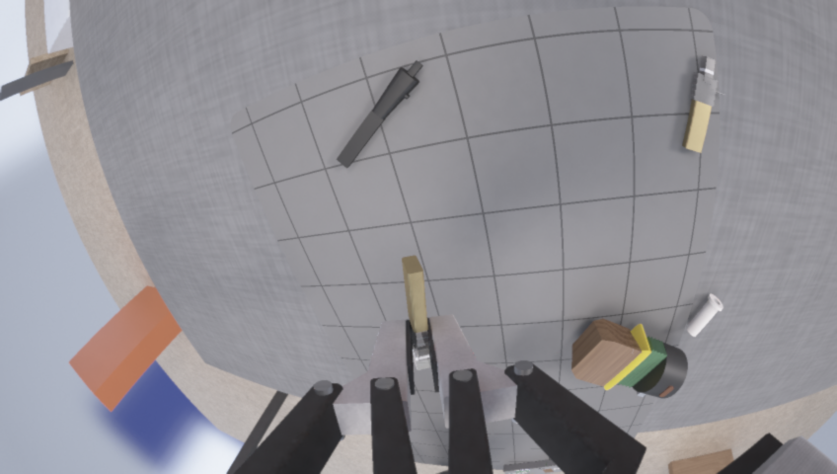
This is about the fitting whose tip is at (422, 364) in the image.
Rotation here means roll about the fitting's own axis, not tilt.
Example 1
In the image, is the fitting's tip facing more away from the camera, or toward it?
away
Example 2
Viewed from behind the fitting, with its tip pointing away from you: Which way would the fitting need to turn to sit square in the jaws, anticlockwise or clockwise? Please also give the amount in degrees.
10° clockwise
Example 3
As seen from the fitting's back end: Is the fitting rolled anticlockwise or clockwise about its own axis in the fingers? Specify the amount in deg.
10° anticlockwise
